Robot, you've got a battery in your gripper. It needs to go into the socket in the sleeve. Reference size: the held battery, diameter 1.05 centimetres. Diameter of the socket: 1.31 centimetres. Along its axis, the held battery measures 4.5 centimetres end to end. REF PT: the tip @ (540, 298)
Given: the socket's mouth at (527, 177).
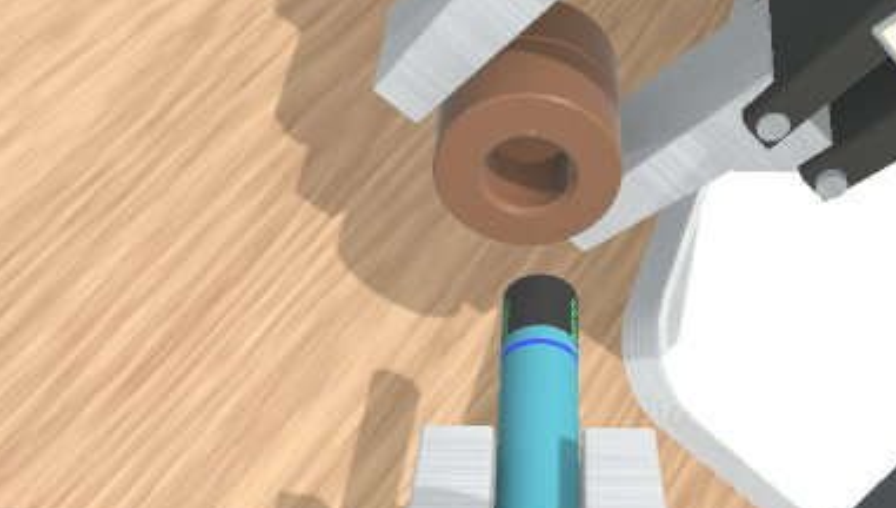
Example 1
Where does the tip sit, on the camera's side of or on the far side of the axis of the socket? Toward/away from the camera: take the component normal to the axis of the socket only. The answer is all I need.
far side

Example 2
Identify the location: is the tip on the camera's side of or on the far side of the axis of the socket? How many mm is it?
4.5 mm to the far side
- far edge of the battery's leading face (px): (539, 323)
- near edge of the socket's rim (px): (528, 140)
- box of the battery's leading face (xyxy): [504, 273, 576, 323]
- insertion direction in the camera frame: [0.02, -0.85, 0.53]
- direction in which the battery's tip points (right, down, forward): [0.02, -0.85, 0.53]
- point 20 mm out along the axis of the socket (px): (524, 276)
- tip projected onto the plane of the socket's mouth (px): (542, 201)
